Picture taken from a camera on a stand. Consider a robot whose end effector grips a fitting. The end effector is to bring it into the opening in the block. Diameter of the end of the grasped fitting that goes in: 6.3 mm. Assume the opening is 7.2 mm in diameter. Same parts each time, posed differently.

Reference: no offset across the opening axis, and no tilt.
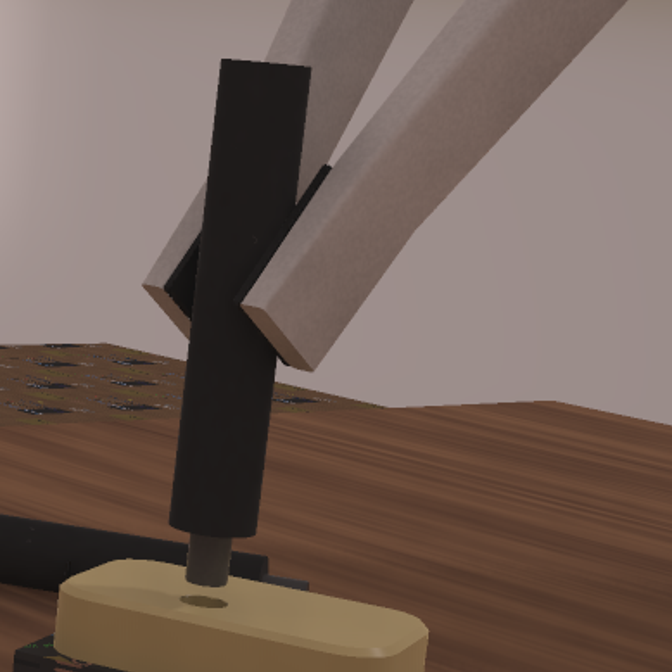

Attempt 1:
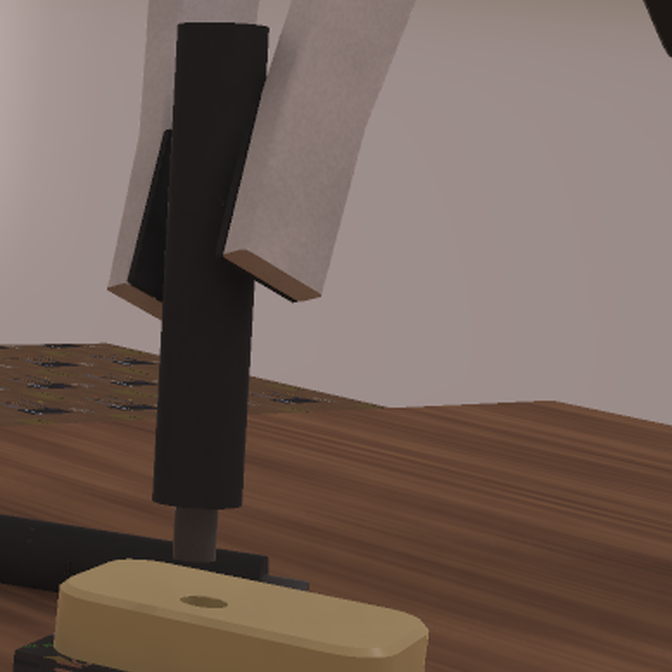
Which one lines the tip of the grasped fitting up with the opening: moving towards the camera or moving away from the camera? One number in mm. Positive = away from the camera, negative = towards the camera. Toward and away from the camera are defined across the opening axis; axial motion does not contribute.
7.0
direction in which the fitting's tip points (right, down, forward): [-0.04, 1.00, 0.08]
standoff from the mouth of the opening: 7.8 mm

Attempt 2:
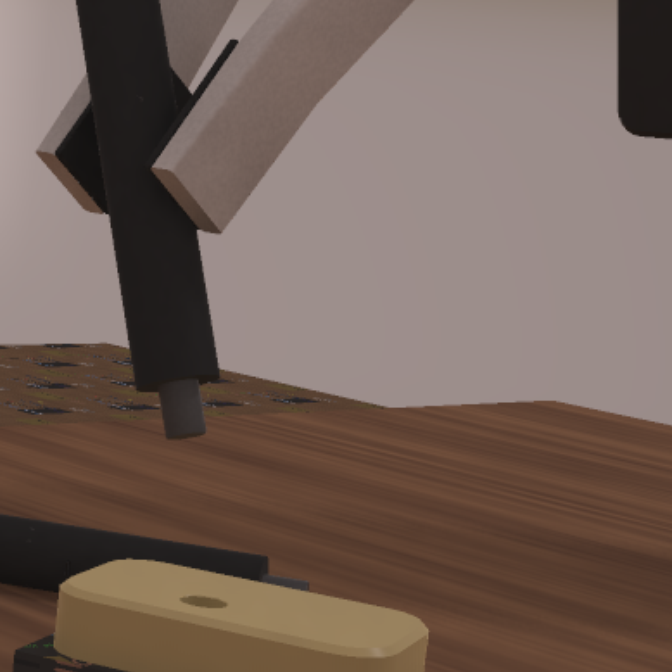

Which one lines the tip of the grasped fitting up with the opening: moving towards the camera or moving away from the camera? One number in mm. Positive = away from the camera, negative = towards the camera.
-11.1
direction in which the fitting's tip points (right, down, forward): [0.14, 0.98, -0.16]
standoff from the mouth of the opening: 22.7 mm

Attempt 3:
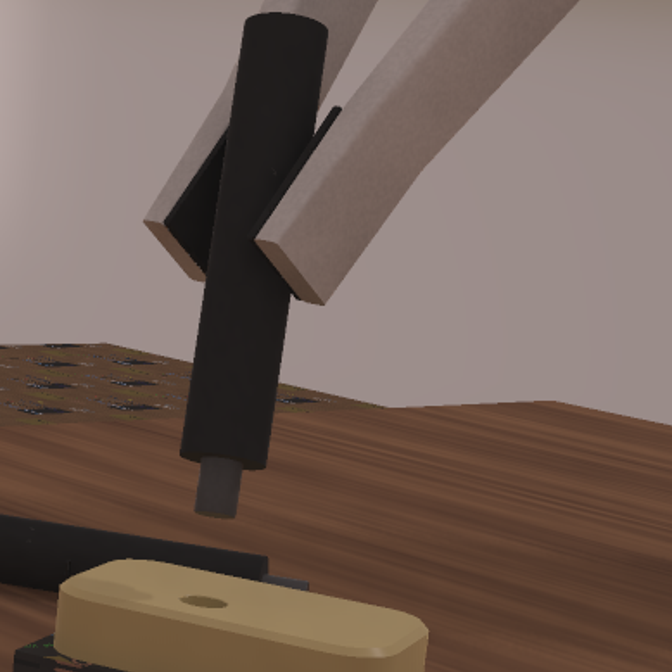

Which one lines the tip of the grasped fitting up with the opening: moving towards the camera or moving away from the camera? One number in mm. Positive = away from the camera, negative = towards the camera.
-1.6
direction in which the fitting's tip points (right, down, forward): [-0.17, 0.97, -0.17]
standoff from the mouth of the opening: 12.9 mm

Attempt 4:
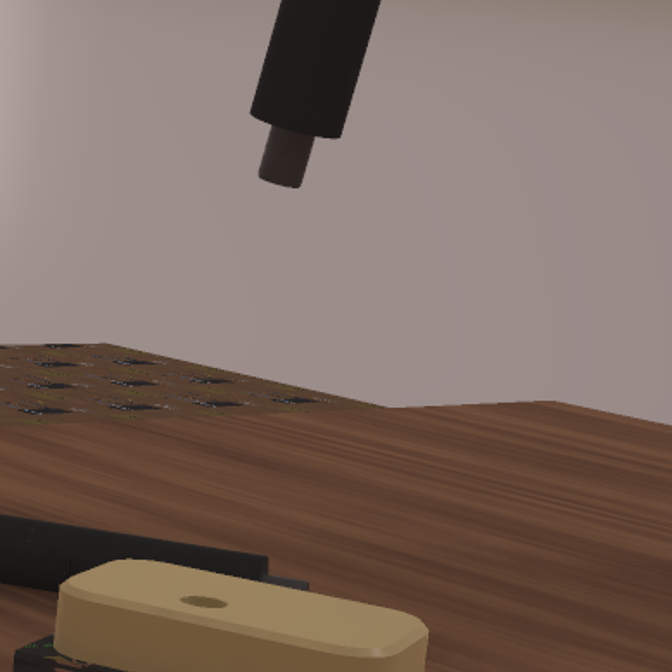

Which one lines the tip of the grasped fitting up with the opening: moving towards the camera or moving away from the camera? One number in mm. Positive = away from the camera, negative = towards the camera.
10.7
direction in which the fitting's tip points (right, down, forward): [-0.23, 0.93, 0.30]
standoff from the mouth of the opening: 63.6 mm

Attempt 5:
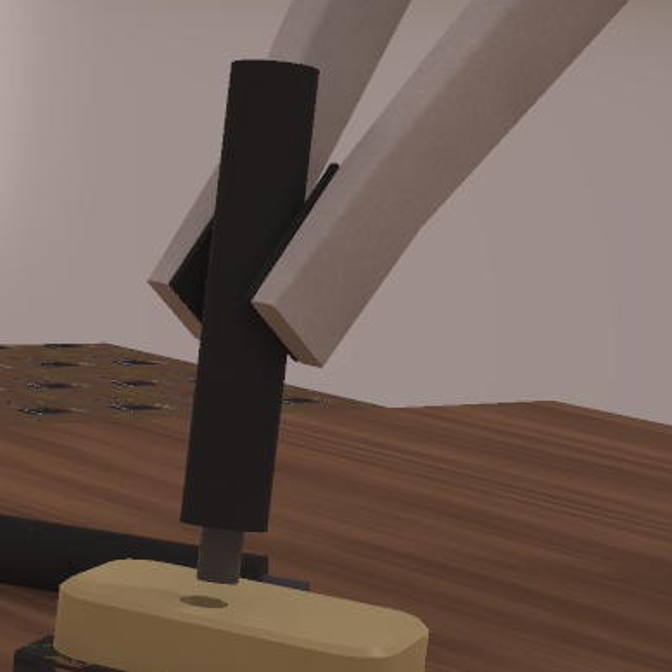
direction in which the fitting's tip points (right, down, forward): [-0.11, 0.99, 0.02]
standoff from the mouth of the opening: 3.3 mm

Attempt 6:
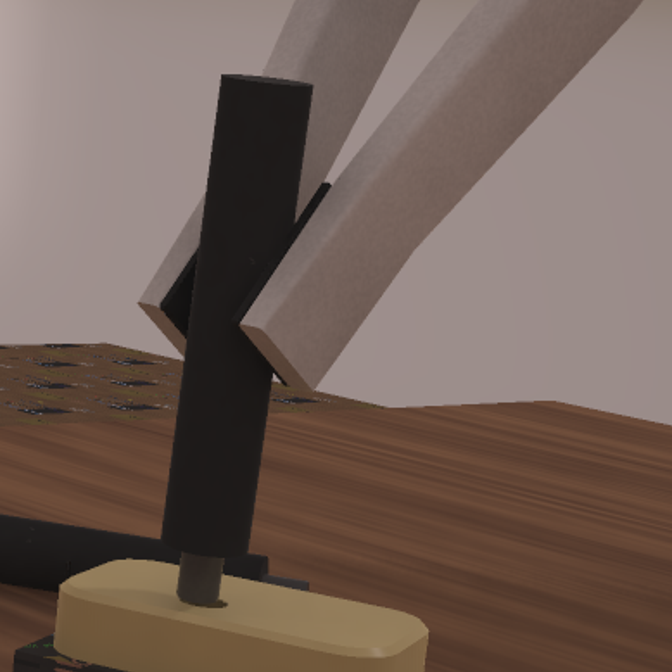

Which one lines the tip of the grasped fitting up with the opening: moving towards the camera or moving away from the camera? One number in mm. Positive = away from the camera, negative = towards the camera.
0.9
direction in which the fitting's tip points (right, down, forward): [-0.10, 0.97, 0.21]
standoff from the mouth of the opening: 0.7 mm

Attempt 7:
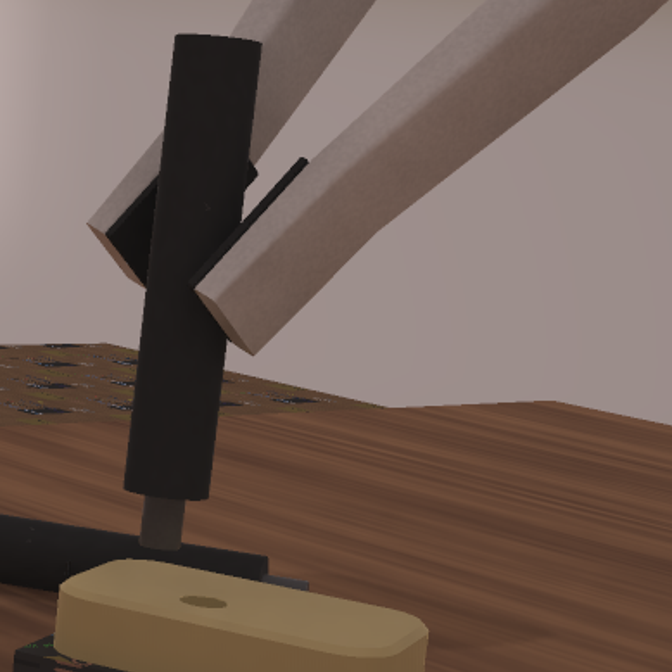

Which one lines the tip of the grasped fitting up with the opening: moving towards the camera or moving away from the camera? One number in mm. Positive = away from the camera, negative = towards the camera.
-6.8
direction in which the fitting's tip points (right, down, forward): [-0.11, 0.99, 0.09]
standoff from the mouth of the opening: 6.1 mm
